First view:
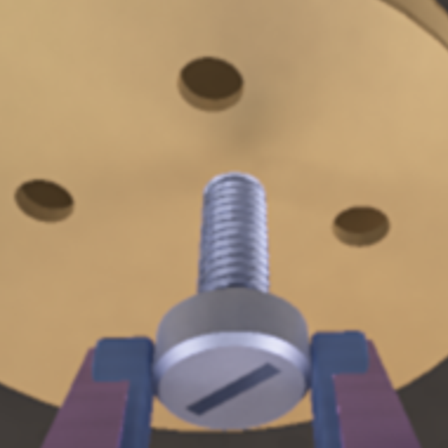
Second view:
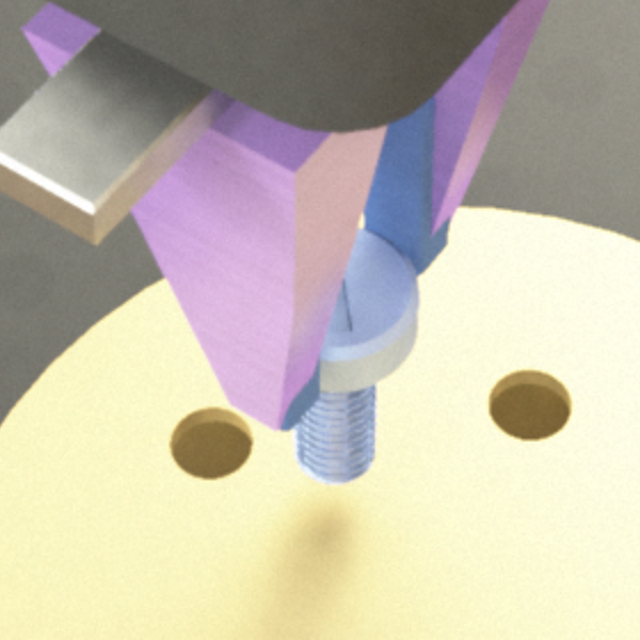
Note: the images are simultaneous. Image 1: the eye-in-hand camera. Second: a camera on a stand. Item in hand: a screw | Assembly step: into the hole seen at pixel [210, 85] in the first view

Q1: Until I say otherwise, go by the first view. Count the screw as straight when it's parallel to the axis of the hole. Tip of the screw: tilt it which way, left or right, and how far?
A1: 4.0° to the right

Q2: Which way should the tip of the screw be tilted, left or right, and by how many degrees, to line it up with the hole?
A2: Right, 4.0 degrees

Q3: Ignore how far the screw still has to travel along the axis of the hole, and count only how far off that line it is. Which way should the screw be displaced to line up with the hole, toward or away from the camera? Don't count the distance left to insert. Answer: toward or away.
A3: toward

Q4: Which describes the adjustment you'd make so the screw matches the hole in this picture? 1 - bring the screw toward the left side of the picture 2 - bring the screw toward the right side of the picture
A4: 1

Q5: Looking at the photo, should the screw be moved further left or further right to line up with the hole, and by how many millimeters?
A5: Further left, 7.2 mm
